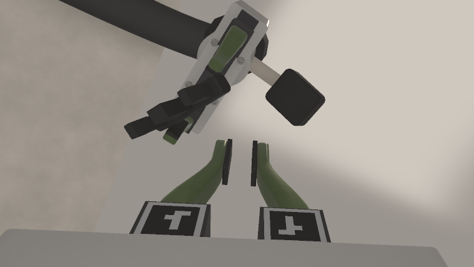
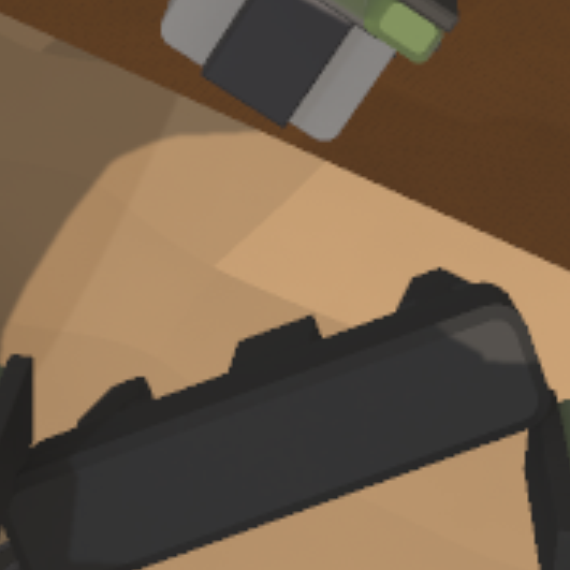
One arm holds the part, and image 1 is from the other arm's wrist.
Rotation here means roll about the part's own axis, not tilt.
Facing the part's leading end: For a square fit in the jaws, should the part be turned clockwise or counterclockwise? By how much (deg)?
24° counterclockwise
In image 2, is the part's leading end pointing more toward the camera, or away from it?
away
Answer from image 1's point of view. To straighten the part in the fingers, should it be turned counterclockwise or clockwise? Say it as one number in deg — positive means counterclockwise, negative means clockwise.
24
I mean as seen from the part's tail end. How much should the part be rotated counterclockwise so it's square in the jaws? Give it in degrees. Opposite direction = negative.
-24
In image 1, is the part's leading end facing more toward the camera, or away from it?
toward
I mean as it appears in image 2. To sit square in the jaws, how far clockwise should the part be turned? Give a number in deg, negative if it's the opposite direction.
24
